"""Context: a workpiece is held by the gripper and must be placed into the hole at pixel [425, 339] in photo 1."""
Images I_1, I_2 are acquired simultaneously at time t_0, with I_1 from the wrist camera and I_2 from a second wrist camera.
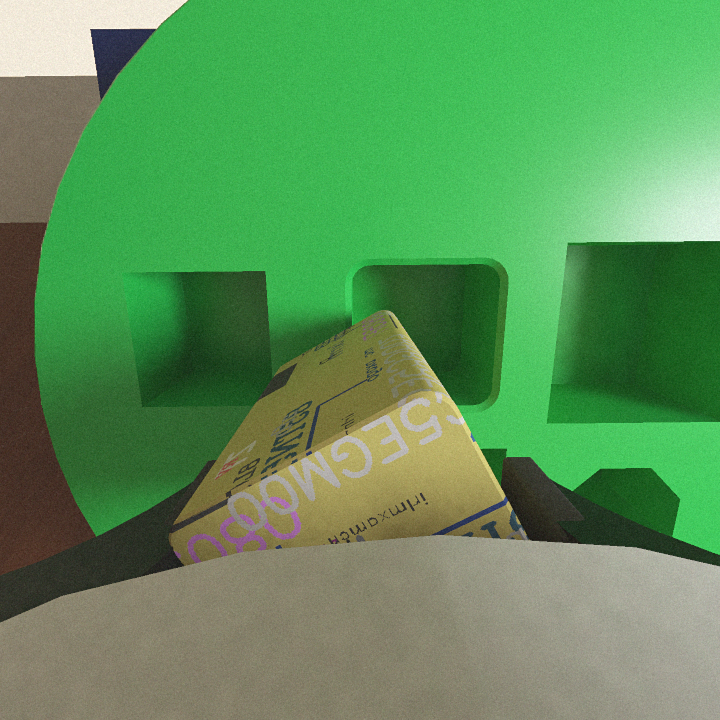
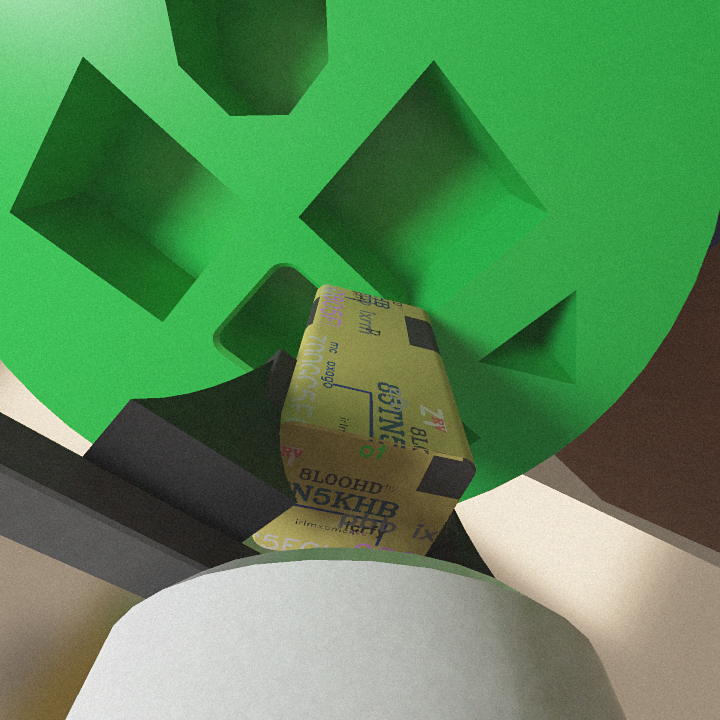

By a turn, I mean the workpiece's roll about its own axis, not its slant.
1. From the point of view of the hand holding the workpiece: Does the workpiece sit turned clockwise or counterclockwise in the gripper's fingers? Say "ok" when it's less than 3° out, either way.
counterclockwise
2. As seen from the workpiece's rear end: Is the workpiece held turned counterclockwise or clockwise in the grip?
counterclockwise
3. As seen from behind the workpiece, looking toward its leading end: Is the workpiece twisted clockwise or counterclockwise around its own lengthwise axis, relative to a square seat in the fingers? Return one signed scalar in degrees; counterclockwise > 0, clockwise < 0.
+29
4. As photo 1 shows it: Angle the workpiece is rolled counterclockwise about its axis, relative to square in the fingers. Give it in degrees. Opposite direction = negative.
+29
